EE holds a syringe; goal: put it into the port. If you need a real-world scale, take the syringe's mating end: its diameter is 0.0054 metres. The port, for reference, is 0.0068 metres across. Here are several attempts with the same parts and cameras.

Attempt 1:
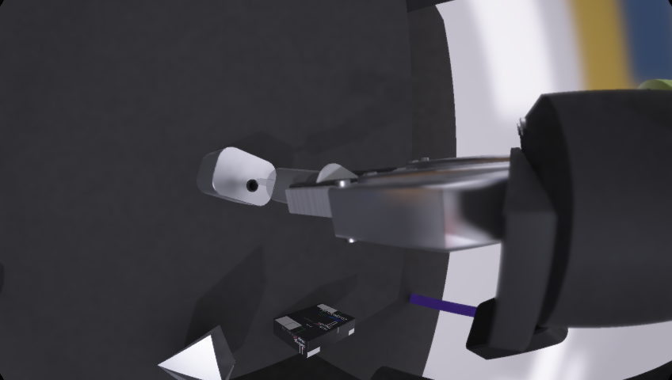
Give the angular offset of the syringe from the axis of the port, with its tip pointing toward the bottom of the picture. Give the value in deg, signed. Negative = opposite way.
-5
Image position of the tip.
(258, 181)
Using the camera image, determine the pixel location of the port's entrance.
(253, 185)

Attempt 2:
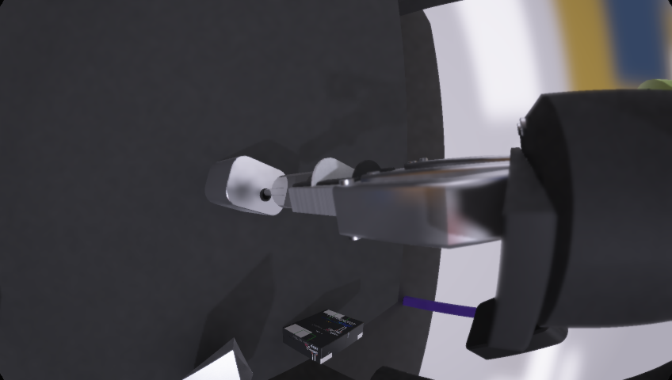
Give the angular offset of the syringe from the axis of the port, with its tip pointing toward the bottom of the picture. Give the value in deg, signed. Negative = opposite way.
2
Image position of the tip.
(266, 192)
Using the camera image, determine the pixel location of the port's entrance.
(266, 195)

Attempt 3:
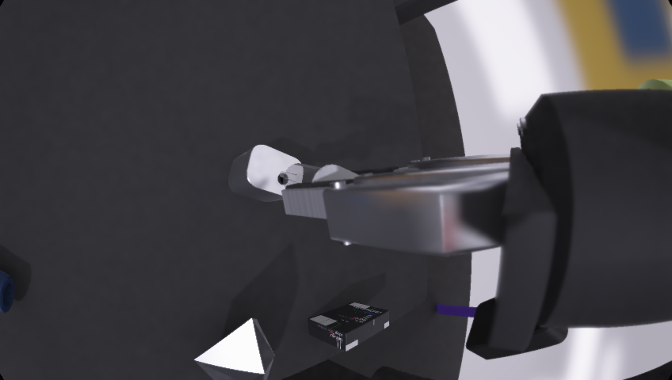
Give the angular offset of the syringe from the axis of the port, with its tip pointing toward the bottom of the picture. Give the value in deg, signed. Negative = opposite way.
-15
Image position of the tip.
(282, 173)
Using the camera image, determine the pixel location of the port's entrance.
(283, 178)

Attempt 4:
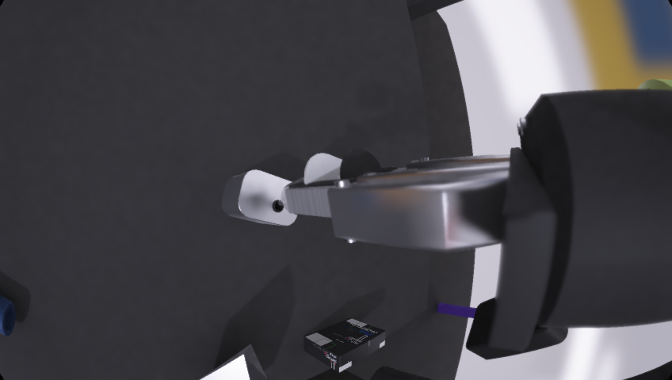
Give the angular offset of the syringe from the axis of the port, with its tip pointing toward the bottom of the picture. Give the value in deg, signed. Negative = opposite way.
6
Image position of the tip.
(280, 202)
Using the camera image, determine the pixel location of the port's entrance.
(278, 206)

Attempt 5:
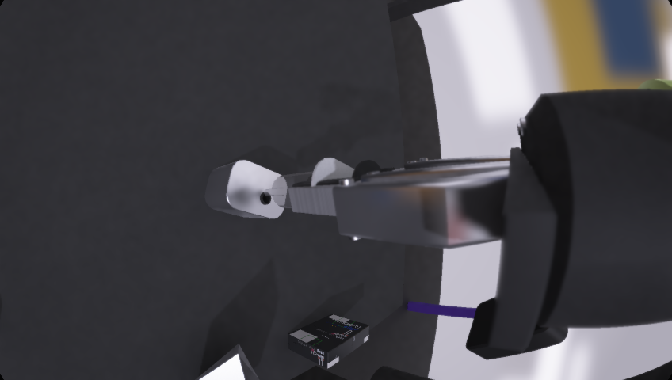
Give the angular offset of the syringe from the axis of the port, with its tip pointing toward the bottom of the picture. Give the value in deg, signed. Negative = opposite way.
-2
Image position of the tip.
(266, 192)
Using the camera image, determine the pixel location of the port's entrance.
(266, 198)

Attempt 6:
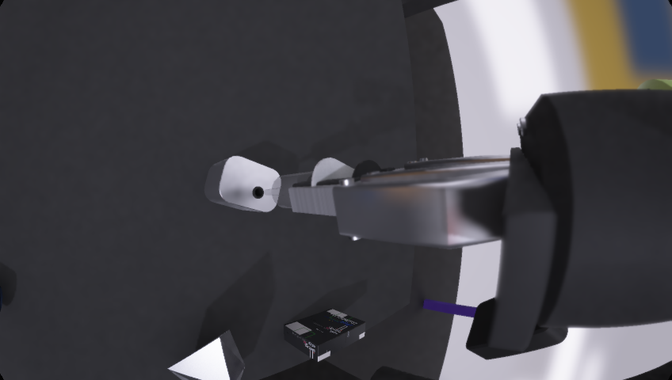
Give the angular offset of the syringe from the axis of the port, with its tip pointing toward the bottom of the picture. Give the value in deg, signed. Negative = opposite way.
0
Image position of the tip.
(266, 192)
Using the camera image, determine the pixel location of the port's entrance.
(258, 192)
